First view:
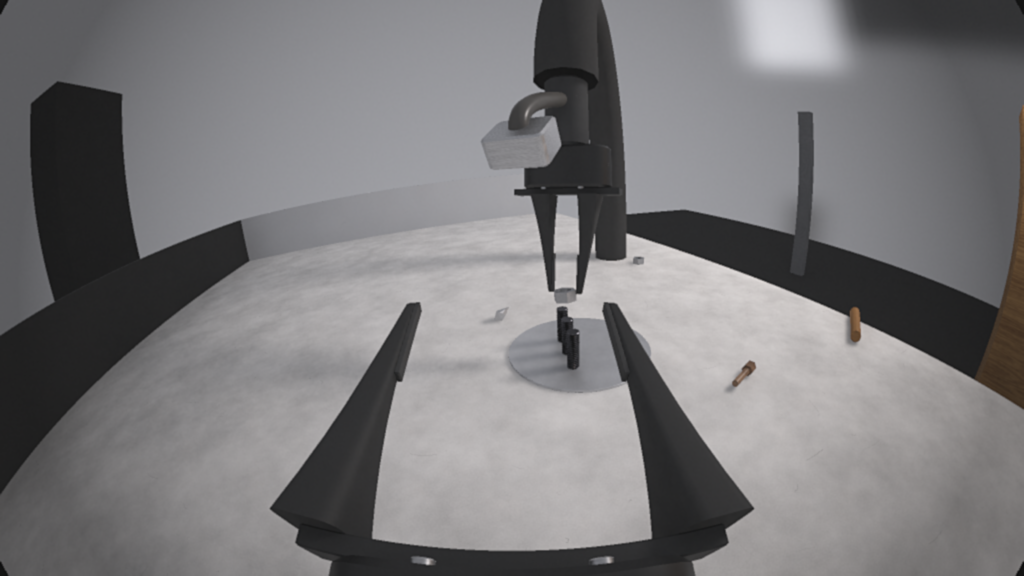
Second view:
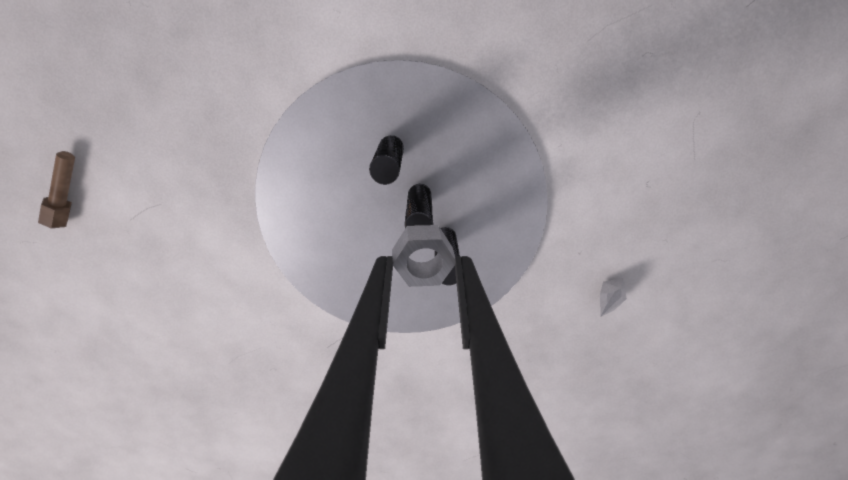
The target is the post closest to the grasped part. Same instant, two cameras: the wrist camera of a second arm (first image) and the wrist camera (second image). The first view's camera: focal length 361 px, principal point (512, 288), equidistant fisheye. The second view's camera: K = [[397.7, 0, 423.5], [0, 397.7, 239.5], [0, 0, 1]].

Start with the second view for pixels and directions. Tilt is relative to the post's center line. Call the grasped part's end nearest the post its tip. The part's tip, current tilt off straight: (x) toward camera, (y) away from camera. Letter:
x

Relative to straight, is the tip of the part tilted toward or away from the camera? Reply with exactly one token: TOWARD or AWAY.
TOWARD

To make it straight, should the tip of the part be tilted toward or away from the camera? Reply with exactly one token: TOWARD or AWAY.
AWAY

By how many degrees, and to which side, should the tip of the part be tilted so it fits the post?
5° to the right

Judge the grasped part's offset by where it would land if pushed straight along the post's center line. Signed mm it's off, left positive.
-1.5 mm
